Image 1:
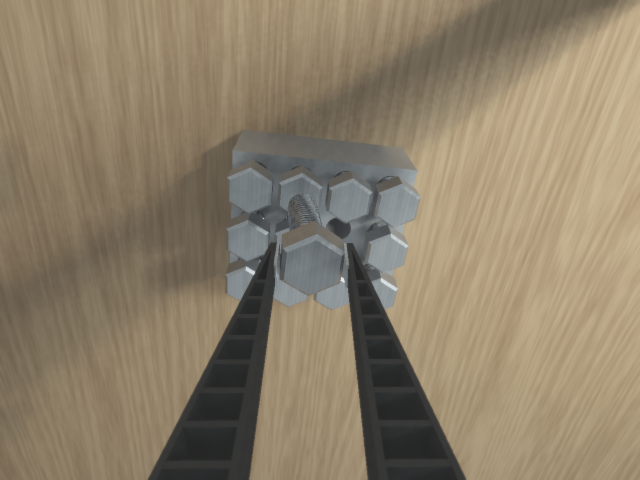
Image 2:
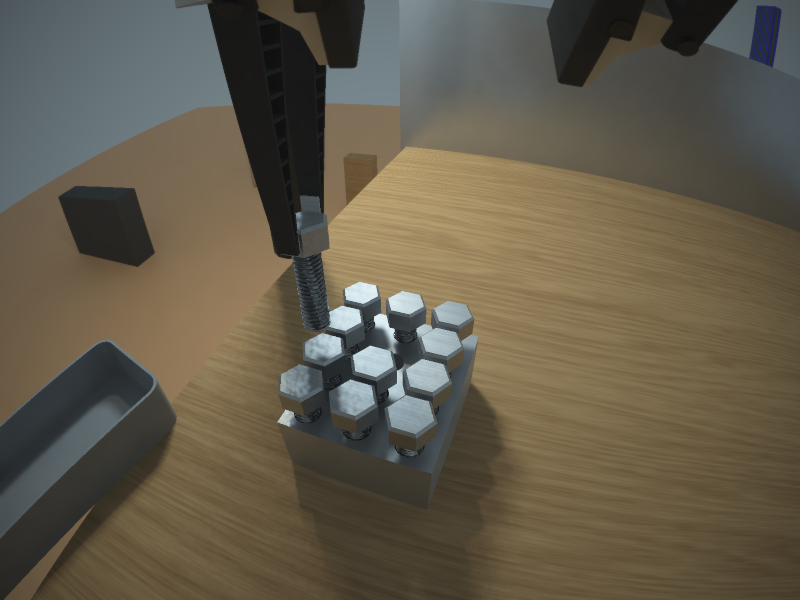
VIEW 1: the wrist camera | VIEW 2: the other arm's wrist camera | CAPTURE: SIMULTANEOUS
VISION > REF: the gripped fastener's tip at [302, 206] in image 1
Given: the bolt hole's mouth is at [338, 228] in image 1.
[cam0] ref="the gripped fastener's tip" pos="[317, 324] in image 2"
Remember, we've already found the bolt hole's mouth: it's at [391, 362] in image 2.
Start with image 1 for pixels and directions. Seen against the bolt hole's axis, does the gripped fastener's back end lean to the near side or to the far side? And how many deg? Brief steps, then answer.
If it were straight, the gripped fastener would be seen about 25° from end-on
It's seen about 23° from end-on
Its back end leans 25 - 23 = 2° to the near side, so its tip points to the far side
Answer: near side, 2°
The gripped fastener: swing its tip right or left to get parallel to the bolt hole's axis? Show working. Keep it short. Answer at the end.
Tip at [302, 206]
50 mm back along its center line: [309, 250]
If it were straight, that would be at [301, 254]
The difference has a component of 8.9 px right
At about 2.33 px/mm, that's 8.9 / 2.33 = 3.8 mm
Its back end leans asin(3.8 / 50) = 4° that way, so its tip points left
Answer: right
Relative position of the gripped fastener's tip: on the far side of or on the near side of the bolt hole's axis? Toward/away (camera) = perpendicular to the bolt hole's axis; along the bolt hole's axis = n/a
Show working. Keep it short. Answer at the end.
Image 1: tip at [302, 206], bolt hole at [338, 228]
Image 2: tip at [317, 324], bolt hole at [391, 362]
Let g be the gap along the axis, d the offset away from image 1's camera, and s the offset to the right in image 1
s ≈ -20.2 mm
In image 1 it looks -14.4 mm out along the axis: 0.47 g + 0.88 d + 0.07 s = -14.4
In image 2 it looks 22.3 mm out along the axis: 0.69 g - 0.14 d + 0.71 s = 22.3
Solving: g = 45.2 mm, d = -38.9 mm
Answer: near side
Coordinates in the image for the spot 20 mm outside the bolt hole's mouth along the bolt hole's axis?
[340, 243]
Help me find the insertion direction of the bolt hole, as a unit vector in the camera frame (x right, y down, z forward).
[-0.04, -0.48, 0.88]
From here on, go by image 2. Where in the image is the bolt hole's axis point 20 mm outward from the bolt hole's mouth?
[390, 340]
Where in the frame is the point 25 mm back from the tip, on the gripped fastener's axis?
[311, 287]
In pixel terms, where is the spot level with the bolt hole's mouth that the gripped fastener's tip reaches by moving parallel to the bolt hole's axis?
[326, 377]
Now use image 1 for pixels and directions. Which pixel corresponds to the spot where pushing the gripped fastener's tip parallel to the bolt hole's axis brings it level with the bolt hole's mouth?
[303, 176]
